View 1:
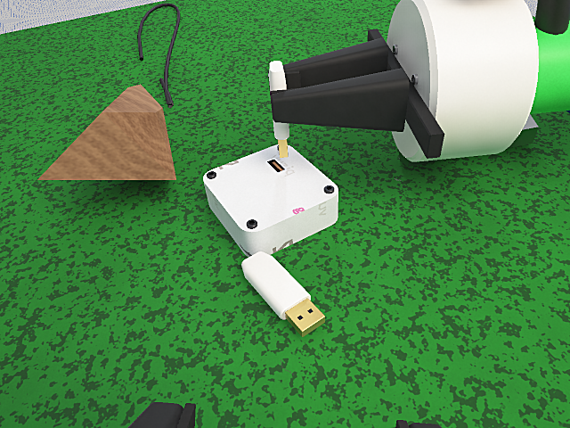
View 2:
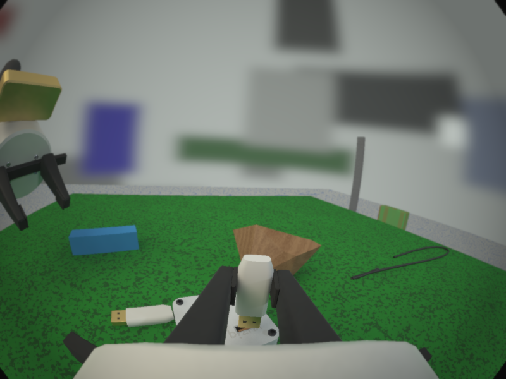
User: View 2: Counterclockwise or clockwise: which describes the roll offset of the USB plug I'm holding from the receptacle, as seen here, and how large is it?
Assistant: Clockwise, 26.7°.
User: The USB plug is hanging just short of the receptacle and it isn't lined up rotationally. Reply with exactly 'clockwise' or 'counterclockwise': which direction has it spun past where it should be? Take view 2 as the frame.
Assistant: clockwise
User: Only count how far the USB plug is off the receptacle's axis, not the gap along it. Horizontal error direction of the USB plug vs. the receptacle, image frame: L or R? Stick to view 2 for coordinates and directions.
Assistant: R
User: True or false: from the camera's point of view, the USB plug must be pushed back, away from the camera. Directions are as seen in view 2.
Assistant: True
